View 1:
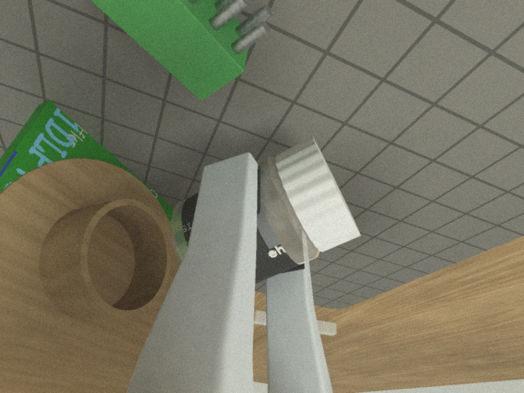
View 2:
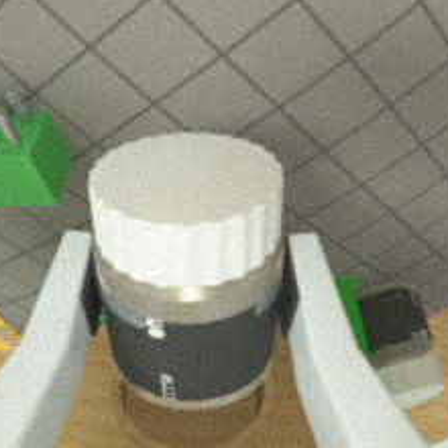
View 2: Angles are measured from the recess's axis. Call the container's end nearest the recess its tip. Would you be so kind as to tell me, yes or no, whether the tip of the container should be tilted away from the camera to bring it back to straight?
Yes
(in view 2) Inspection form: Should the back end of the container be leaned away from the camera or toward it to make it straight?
The back end should be leaned 17° toward the camera.
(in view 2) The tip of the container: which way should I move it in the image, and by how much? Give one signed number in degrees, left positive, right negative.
3°
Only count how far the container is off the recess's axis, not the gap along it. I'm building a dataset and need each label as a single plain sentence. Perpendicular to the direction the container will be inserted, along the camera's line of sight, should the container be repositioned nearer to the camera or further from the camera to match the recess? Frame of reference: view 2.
It should be repositioned further from the camera.
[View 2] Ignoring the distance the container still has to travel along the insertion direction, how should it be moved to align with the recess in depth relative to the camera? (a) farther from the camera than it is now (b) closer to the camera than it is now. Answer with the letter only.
a
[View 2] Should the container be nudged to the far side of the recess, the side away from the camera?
Yes
